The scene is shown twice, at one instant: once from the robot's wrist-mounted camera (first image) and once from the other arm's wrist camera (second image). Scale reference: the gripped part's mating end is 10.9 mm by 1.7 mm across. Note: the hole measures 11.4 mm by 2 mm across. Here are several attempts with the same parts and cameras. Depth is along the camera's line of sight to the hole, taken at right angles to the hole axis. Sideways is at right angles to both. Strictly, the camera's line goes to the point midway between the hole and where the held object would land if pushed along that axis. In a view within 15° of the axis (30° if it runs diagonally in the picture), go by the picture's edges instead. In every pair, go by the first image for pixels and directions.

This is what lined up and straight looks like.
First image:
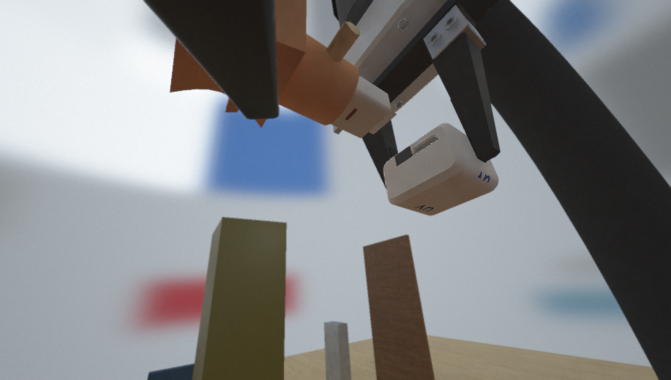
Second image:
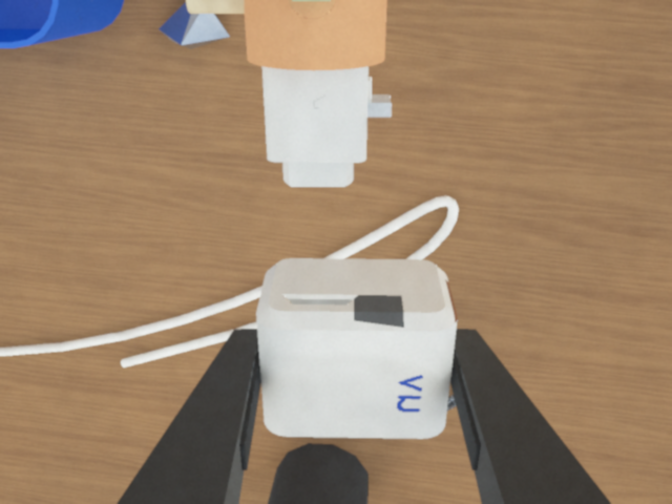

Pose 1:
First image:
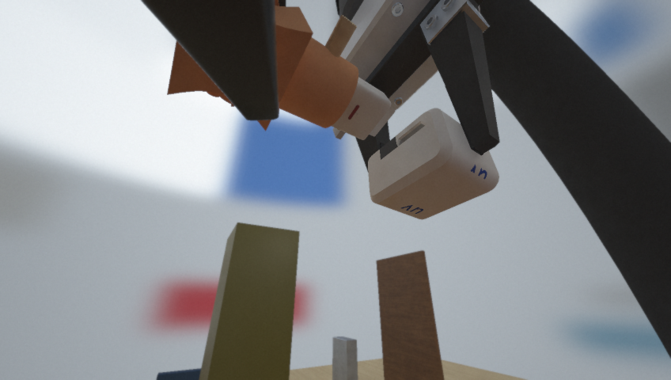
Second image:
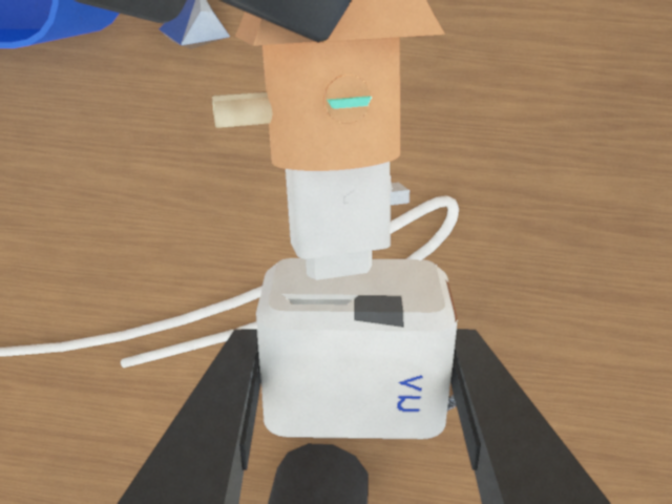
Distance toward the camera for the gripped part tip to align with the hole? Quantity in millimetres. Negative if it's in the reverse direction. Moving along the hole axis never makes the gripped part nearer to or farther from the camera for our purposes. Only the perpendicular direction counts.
+5.2

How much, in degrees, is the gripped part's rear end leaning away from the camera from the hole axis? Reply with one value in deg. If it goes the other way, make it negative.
-7

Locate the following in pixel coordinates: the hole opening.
(409, 133)

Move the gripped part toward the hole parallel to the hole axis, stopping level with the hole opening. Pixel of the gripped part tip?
(399, 132)

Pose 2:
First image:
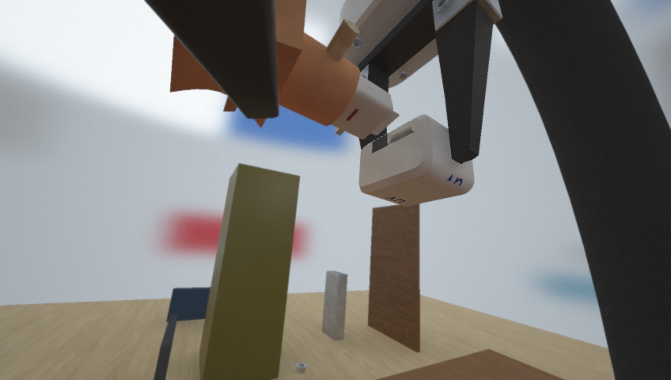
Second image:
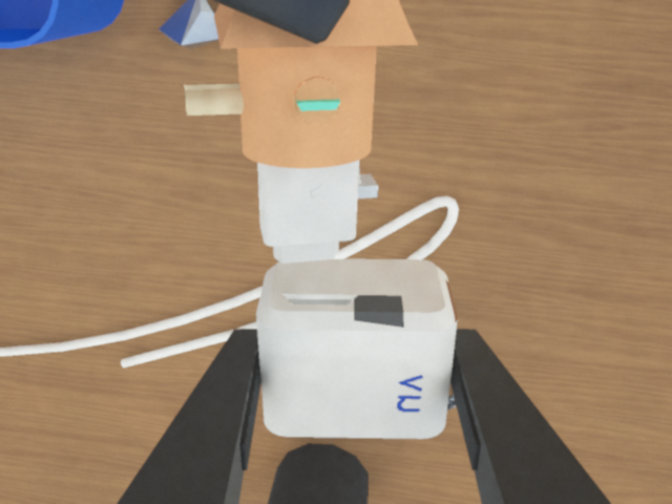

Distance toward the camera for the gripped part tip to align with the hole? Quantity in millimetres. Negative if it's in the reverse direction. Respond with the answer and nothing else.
-1.4

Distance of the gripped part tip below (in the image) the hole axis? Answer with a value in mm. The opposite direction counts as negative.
-1.4

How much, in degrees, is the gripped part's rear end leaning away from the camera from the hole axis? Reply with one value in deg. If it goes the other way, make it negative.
+2

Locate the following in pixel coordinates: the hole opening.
(399, 135)

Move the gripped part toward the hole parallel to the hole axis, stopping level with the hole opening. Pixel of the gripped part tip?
(404, 133)

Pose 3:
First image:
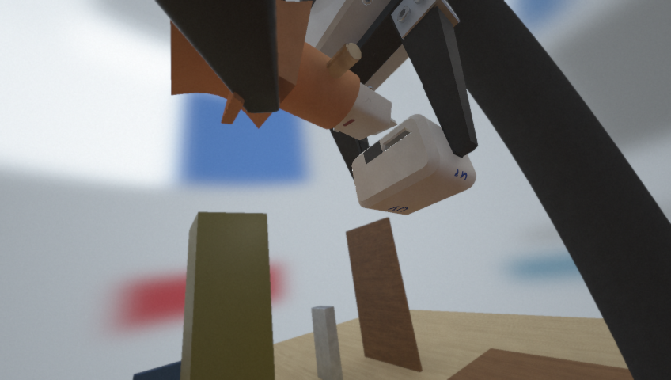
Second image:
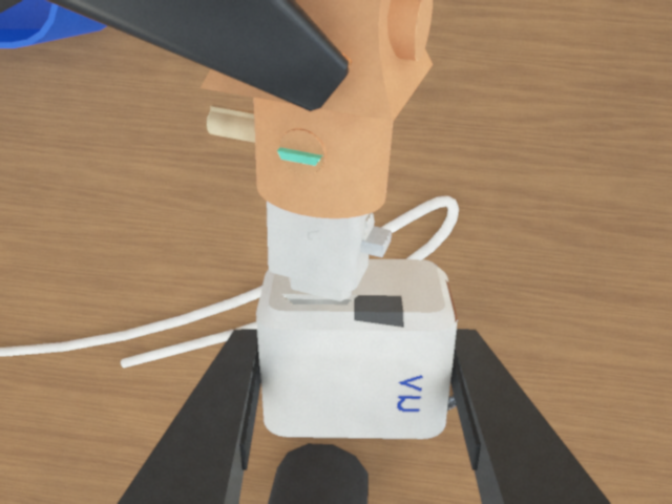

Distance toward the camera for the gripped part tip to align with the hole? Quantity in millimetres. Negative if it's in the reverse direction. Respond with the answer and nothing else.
+2.6

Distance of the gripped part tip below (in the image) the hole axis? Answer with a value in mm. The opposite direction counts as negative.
-2.1

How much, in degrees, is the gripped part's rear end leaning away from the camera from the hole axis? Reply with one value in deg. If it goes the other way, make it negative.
+6

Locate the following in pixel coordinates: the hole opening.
(394, 139)

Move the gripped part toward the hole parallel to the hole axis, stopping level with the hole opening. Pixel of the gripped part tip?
(392, 131)

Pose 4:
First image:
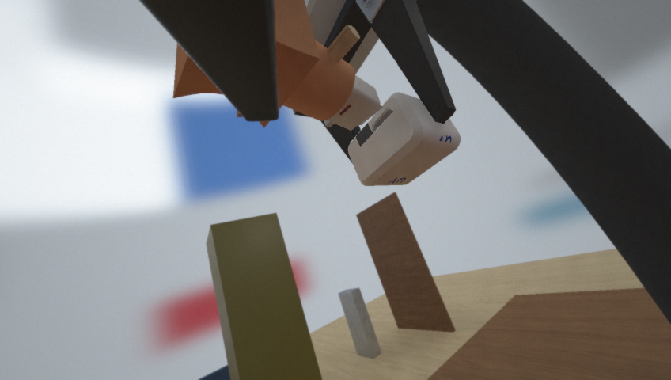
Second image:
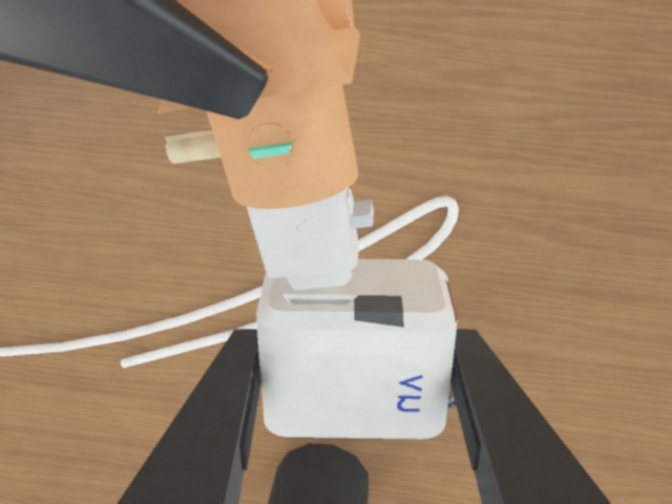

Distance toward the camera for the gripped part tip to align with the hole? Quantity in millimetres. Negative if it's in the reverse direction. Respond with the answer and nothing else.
+1.5

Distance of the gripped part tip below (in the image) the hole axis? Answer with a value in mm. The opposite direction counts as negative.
-1.0

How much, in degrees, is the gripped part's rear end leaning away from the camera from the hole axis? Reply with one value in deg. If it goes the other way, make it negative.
-3

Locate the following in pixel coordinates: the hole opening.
(380, 119)

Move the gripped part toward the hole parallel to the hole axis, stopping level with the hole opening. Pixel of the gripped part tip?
(378, 116)
